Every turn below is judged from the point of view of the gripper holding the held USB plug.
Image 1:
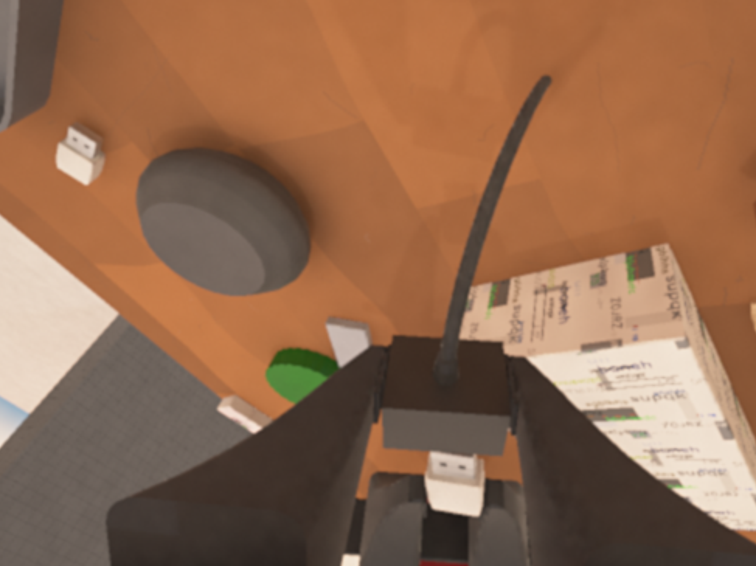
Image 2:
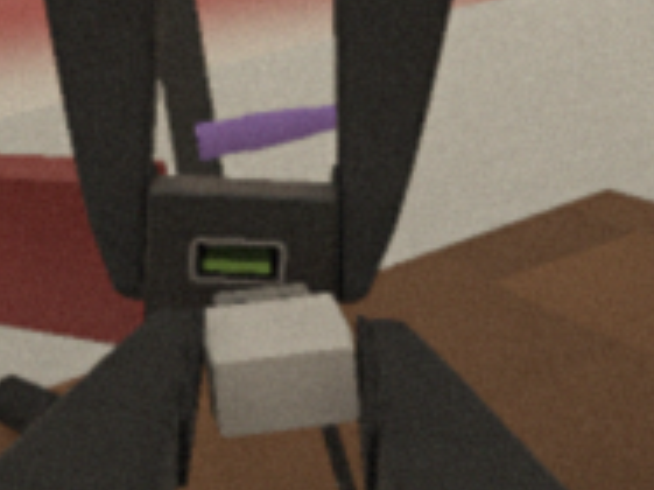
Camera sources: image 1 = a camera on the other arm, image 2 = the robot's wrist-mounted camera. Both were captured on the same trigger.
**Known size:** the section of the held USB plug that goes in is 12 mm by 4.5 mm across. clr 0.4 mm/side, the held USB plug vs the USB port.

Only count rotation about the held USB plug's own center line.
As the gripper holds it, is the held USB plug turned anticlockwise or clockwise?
Anticlockwise
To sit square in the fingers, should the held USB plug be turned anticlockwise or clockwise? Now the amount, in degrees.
Clockwise, 8°
